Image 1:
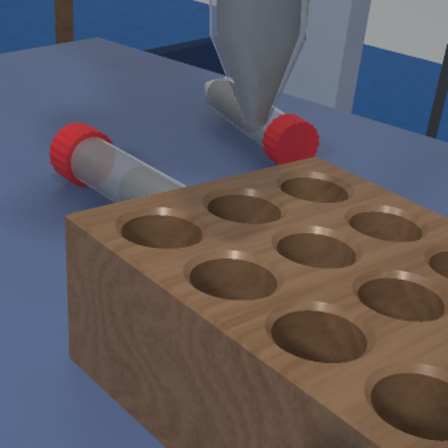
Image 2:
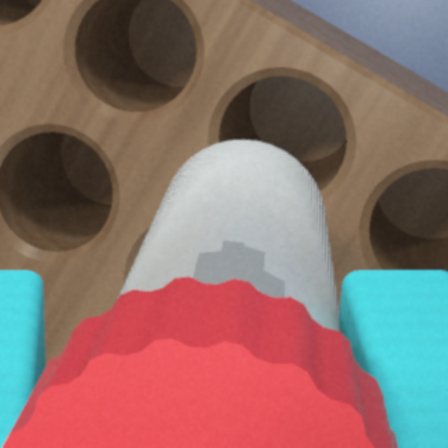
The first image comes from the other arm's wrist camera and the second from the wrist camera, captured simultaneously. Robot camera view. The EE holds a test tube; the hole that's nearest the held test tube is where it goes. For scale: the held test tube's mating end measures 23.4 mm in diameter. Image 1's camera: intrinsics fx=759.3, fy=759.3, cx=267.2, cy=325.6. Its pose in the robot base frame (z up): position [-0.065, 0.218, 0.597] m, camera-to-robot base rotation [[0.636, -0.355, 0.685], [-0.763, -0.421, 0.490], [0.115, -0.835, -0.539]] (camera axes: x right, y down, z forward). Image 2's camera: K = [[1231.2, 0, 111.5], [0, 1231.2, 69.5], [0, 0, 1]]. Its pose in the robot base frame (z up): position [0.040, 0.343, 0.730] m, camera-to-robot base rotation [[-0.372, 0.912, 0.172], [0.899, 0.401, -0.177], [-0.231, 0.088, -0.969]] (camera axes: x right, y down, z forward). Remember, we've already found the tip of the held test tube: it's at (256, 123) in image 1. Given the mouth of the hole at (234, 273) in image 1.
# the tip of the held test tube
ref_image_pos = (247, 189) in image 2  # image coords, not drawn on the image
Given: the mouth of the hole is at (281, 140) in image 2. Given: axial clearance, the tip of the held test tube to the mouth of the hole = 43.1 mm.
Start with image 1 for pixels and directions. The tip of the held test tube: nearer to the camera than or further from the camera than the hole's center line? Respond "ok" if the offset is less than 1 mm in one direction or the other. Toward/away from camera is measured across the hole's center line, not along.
further
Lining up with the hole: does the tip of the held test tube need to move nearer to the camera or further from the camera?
nearer
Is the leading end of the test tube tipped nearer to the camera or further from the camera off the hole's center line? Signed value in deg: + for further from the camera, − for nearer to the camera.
-3
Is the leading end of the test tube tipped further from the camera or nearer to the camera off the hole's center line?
nearer
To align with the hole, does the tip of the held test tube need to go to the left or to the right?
left
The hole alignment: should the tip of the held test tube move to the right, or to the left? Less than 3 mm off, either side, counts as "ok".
ok
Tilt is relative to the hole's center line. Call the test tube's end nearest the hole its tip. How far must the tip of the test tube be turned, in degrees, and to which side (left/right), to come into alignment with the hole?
5 degrees, left
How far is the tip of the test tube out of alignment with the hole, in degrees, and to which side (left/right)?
5 degrees, right
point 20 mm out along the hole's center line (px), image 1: (241, 208)
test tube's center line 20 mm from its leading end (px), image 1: (258, 39)
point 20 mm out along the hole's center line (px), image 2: (270, 157)
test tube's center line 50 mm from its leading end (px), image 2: (234, 276)
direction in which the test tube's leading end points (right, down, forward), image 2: [0.14, -0.11, 0.98]
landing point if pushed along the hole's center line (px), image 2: (275, 149)
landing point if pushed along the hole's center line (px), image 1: (239, 272)
